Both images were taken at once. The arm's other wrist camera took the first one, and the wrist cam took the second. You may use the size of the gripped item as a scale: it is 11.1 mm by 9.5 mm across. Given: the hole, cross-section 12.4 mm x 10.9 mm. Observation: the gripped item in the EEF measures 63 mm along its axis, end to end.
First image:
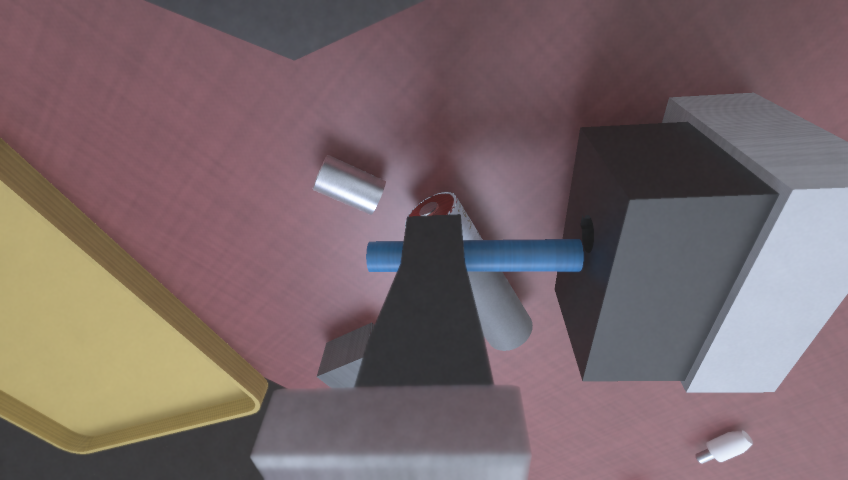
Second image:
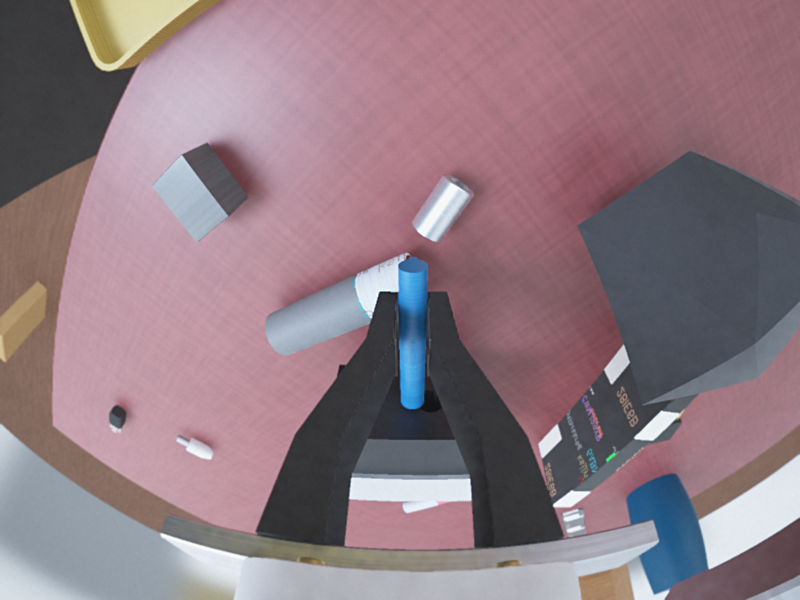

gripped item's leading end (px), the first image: (579, 255)
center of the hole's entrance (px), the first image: (587, 233)
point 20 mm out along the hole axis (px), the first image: (516, 236)
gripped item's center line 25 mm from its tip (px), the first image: (492, 255)
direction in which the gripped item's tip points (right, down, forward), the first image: [0.99, -0.01, -0.11]
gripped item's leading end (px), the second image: (412, 400)
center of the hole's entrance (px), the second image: (430, 402)
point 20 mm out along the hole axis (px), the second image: (432, 369)
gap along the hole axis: 0.0013 m
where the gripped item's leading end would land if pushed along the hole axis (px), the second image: (412, 402)
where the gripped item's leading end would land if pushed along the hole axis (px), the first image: (583, 254)

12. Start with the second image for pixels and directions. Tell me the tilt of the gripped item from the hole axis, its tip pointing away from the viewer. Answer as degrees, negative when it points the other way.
-2

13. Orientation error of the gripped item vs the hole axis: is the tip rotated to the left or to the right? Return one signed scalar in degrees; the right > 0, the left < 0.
0

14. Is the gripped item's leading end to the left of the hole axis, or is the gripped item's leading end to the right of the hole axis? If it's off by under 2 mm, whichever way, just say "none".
left

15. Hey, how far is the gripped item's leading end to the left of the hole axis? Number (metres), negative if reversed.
0.0076

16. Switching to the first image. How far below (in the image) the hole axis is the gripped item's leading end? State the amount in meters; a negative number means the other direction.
0.0060

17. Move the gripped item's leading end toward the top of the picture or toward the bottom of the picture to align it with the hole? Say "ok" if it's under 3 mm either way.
up
